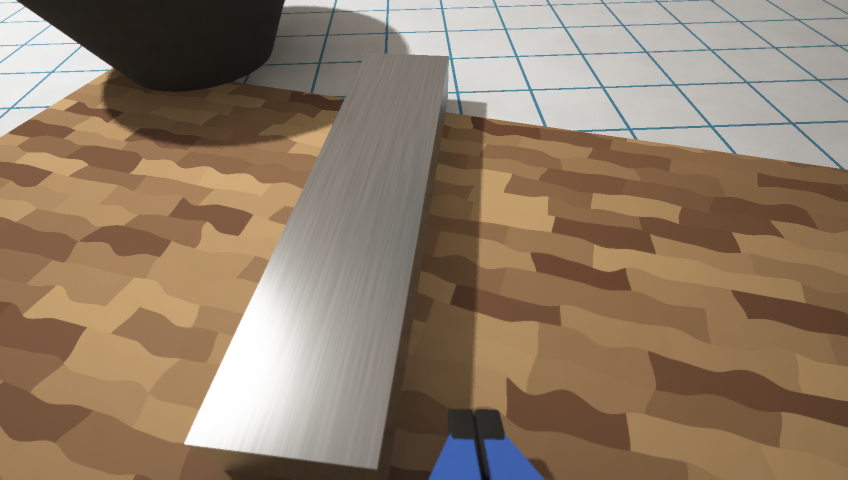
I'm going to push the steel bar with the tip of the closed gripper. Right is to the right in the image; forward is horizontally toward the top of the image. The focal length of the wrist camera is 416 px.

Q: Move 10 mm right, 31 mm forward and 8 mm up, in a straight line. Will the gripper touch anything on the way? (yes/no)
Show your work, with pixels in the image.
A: Path of the gripper's tip: (473, 428) to (503, 303)
Height above the table: 10 mm to 18 mm
Nothing is in the way.
Answer: no

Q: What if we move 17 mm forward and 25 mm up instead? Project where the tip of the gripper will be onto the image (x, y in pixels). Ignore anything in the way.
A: (475, 315)

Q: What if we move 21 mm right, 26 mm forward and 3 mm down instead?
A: (536, 338)

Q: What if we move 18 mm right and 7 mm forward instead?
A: (539, 401)
